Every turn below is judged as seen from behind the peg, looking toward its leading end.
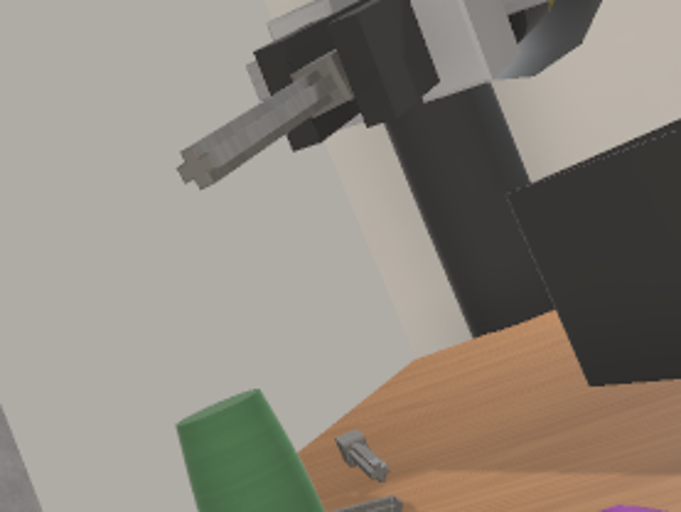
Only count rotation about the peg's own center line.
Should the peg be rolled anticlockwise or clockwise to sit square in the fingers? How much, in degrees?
7 deg anticlockwise
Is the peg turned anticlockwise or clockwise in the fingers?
clockwise
